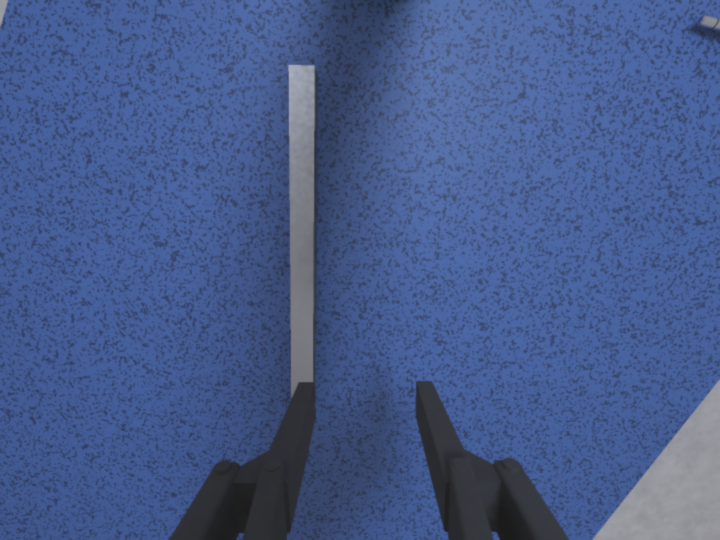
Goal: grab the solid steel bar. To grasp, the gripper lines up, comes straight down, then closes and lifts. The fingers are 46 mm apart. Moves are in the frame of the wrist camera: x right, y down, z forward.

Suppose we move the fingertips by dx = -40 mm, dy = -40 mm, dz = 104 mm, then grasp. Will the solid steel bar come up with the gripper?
Yes.

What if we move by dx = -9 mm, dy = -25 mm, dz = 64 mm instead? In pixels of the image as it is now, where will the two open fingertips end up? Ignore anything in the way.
(314, 324) and (386, 323)

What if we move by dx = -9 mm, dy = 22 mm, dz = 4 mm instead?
(297, 442) and (395, 441)

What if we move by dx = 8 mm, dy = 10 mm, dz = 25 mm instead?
(336, 400) and (423, 399)

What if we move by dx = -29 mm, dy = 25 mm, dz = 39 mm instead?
(272, 418) and (353, 417)

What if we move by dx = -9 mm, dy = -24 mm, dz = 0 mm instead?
(295, 347) and (396, 346)

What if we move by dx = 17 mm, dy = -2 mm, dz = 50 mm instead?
(353, 365) and (430, 364)

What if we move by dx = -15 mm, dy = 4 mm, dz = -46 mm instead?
(251, 462) and (391, 461)

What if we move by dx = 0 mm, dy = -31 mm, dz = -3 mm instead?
(313, 332) and (416, 331)
